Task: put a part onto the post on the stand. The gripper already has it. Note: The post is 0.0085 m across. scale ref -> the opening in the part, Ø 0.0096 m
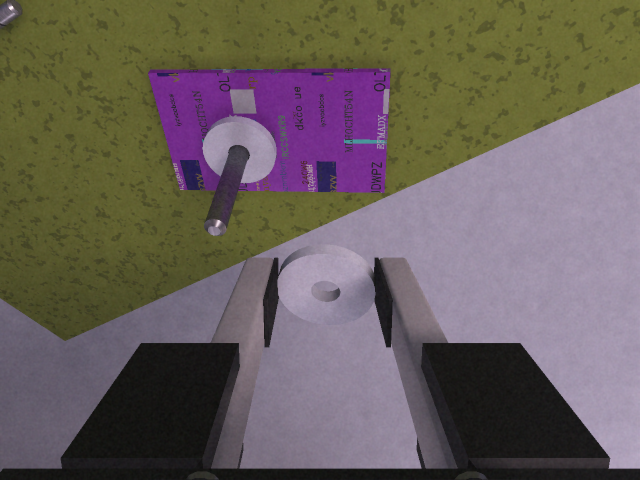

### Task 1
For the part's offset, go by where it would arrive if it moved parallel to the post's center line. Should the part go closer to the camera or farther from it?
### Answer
Farther
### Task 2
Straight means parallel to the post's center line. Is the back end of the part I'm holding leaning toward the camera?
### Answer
Yes.
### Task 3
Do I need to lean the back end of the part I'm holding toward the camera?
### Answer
No.
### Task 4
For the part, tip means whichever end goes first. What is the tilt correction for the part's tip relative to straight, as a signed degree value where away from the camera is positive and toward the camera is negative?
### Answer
-3°
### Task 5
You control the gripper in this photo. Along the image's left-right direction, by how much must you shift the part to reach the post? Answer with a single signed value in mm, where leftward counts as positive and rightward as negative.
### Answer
+42 mm
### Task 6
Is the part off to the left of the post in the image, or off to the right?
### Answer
It's off to the right.
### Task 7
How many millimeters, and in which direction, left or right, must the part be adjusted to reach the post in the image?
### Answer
42 mm, left
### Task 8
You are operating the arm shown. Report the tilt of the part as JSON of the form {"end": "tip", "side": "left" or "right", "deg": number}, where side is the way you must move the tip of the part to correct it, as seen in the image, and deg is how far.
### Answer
{"end": "tip", "side": "left", "deg": 2}
